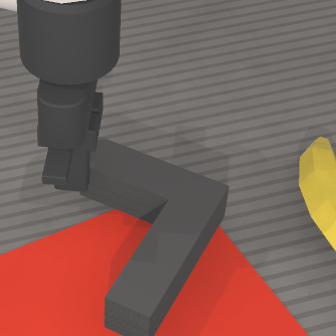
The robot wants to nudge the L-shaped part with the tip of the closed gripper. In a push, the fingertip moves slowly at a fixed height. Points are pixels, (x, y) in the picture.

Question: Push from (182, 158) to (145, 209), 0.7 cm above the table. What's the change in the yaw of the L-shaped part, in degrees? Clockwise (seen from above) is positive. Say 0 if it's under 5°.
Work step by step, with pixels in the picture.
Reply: In the picture, it goes mostly down.
The center of mass is at (155, 227). Projected to the push's height, it's at (154, 235).
The push's line passes left of the center of mass.
Pushing down, left of the center of mass, turns it counterclockwise.
Answer: -15
